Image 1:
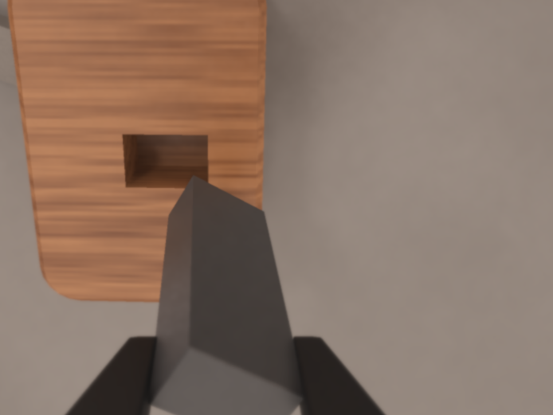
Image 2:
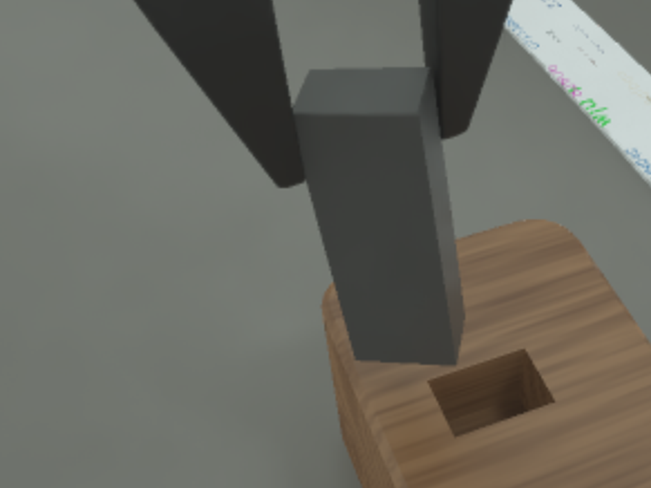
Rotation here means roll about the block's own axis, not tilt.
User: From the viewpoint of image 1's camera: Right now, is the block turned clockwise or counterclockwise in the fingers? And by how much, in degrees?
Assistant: 30.6 degrees clockwise

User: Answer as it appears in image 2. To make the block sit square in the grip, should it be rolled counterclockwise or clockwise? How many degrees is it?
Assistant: 30.6 degrees counterclockwise

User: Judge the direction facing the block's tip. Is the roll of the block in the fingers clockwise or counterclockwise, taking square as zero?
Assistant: Counterclockwise
